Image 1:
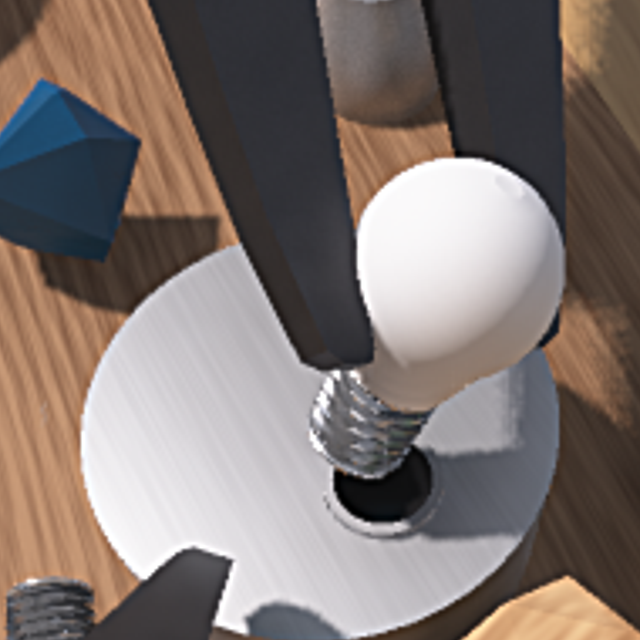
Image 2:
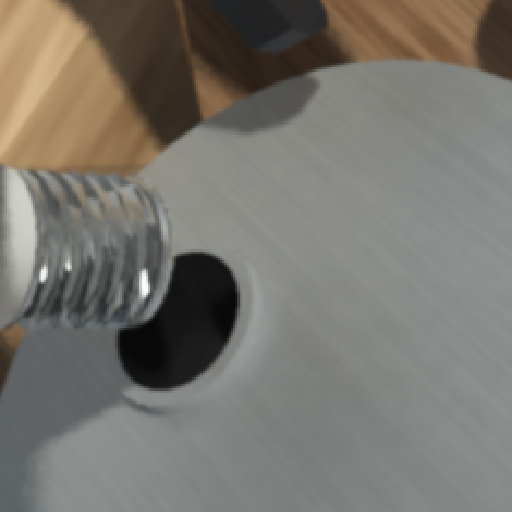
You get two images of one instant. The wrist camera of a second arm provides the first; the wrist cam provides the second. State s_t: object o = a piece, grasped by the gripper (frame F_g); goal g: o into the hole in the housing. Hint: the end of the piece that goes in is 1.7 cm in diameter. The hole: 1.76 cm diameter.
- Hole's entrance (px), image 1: [382, 478]
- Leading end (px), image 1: [353, 438]
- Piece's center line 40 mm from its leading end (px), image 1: [471, 247]
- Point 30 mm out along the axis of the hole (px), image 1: [377, 383]
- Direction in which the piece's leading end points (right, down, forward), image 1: [-0.41, 0.57, 0.71]
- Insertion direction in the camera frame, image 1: [0.03, 0.43, 0.90]
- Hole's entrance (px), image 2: [176, 319]
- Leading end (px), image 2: [135, 251]
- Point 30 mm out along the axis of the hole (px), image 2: [13, 205]
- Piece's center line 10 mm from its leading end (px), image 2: [55, 248]
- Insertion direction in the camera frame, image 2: [0.56, 0.53, 0.64]
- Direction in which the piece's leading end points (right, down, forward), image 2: [0.82, 0.11, 0.56]
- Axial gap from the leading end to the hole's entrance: 14.3 mm
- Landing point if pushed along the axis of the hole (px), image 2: [207, 303]
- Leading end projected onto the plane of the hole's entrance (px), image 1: [357, 480]
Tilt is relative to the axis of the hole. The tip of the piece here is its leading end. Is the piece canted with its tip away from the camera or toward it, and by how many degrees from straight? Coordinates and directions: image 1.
Tip toward the camera, 11°
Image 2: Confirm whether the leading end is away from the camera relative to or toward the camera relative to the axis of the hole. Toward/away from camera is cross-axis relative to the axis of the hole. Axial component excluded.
Toward
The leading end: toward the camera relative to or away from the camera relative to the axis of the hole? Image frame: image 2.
Toward
